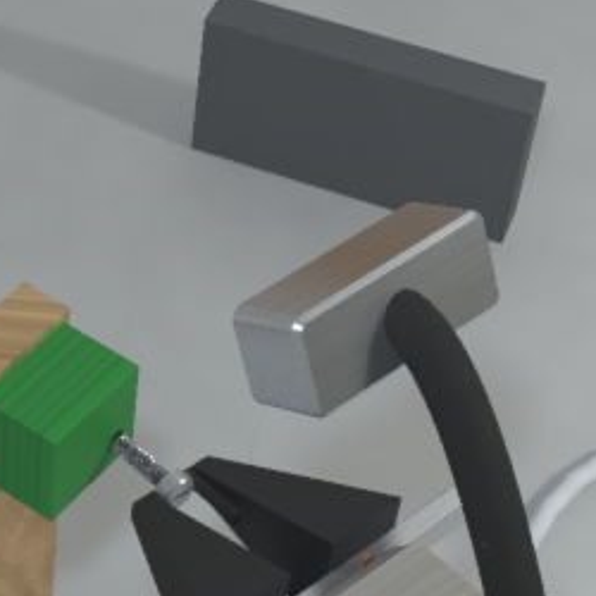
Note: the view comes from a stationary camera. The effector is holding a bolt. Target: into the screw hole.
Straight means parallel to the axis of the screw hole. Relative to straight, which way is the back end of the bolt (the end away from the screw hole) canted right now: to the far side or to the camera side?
Camera side

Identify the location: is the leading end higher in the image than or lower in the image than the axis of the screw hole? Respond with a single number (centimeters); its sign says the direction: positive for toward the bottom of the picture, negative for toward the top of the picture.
-0.02

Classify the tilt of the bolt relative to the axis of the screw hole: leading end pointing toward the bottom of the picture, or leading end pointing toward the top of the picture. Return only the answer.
up

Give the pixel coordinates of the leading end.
(120, 442)

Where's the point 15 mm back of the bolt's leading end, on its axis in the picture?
(155, 473)

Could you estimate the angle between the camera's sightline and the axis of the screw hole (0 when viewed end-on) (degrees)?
68.8

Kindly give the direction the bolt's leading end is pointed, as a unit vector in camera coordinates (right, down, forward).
[-0.64, -0.53, 0.55]

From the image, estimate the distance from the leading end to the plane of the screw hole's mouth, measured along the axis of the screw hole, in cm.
0.16

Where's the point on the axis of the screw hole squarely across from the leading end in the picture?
(119, 443)

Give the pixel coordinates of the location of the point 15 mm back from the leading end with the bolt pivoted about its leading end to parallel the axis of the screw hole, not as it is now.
(162, 468)

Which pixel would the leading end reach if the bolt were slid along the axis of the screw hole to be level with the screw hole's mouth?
(115, 440)
